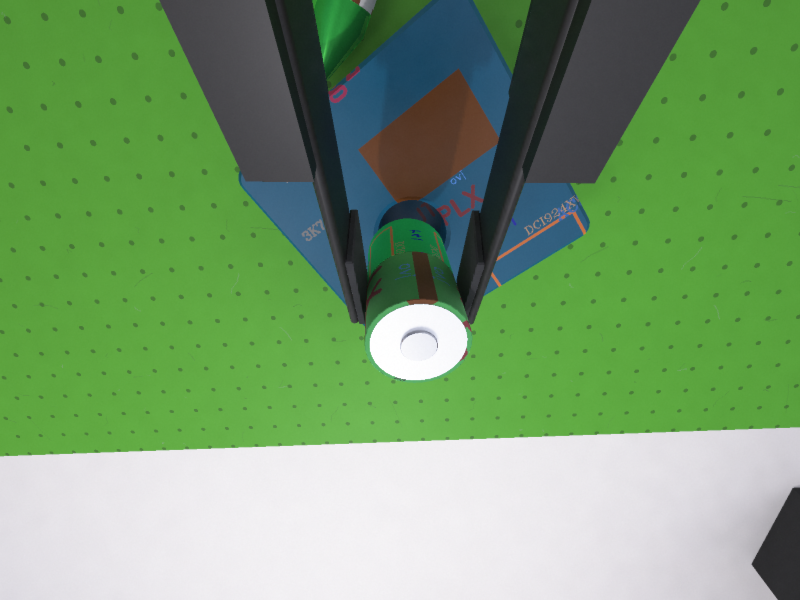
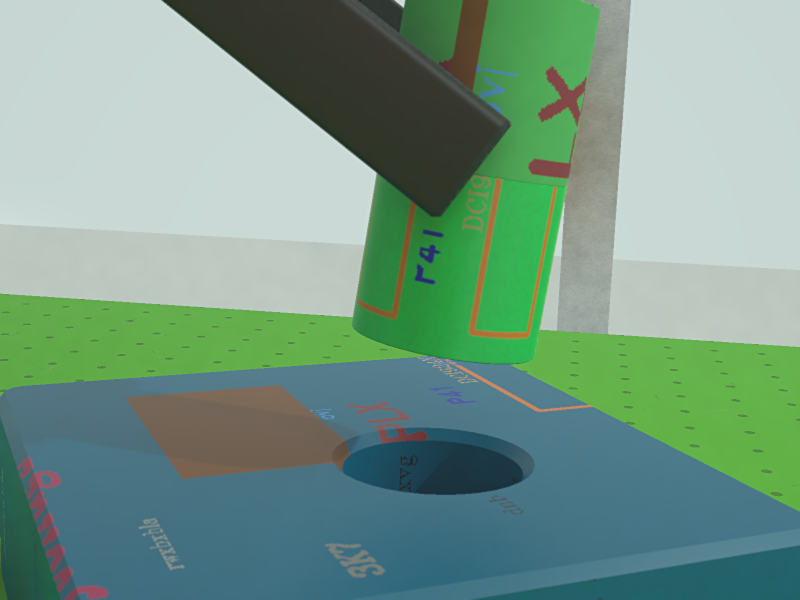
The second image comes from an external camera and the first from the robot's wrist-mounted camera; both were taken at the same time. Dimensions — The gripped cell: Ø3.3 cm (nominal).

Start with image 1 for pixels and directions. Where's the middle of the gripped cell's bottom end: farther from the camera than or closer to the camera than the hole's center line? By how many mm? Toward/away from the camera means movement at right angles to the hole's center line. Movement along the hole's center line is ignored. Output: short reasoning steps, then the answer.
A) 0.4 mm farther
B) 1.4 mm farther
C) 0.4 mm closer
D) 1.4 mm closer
Image 1: leading end at (406, 254), hole at (412, 235)
Image 2: leading end at (442, 341), hole at (433, 458)
Let g be the gap along the axis, d the offset away from image 1's camera, and s the offset to the right in image 1
s ≈ -2.7 mm
In image 1 it looks 7.9 mm out along the axis: 0.29 g + 0.96 d + 0.02 s = 7.9
In image 2 it looks 20.8 mm out along the axis: 0.95 g - 0.05 d + 0.32 s = 20.8
Solving: g = 22.9 mm, d = 1.4 mm
Final answer: B

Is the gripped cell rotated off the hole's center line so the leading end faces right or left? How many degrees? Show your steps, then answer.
Leading end at (406, 254)
50 mm back along its center line: (415, 323)
If it were straight, that would be at (405, 307)
The difference has a component of 9.9 px right
At about 3.09 px/mm, that's 9.9 / 3.09 = 3.2 mm
Its tail end leans asin(3.2 / 50) = 4° that way, so its leading end points left
Final answer: Left, 4 degrees

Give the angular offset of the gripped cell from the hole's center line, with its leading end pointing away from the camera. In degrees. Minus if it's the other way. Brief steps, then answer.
If it were straight, the gripped cell would be seen about 20° from end-on
It's seen about 27° from end-on
Its tail end leans 27 - 20 = 7° farther from the camera, so its leading end points closer to the camera
Final answer: -7

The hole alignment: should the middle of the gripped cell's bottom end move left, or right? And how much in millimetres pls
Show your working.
Leading end at (406, 254), hole at (412, 235)
Gap along the axis ≈ 22.9 mm
Pushed straight in, it lands at (406, 238)
Its miss has a component of 5.6 px left
Scale that way ≈ 2.06 px/mm
Offset = 5.6 / 2.06 = 2.7 mm
Final answer: Right, 2.7 mm

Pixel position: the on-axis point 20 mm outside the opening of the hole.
(412, 249)

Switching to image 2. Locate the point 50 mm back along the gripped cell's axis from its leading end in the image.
(492, 58)

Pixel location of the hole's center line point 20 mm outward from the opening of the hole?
(437, 353)

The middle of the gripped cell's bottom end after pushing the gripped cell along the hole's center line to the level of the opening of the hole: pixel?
(437, 463)
